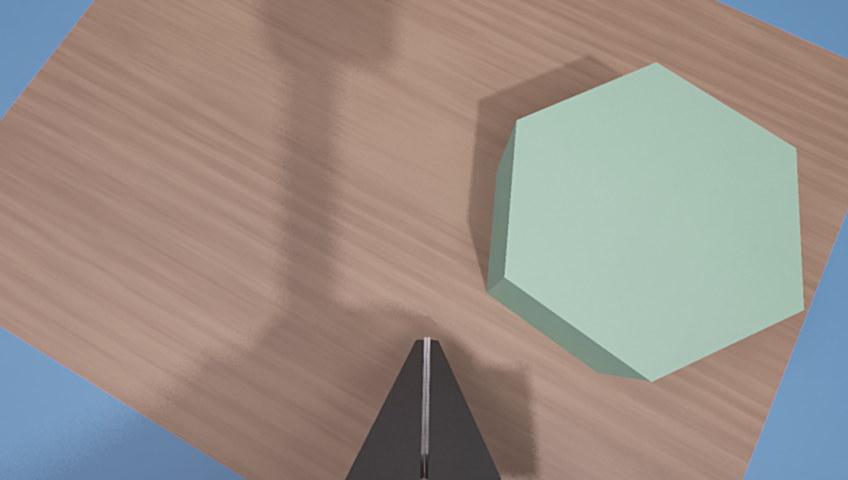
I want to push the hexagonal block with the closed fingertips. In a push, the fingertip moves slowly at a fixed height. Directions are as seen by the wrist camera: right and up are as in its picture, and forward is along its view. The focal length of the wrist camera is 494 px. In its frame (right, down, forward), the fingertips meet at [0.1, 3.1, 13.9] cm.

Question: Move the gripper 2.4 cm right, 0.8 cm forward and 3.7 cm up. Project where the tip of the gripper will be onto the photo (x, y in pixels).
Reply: [506, 219]

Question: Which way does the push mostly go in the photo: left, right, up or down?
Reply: up

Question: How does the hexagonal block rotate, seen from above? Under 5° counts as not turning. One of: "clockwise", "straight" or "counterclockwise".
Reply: clockwise
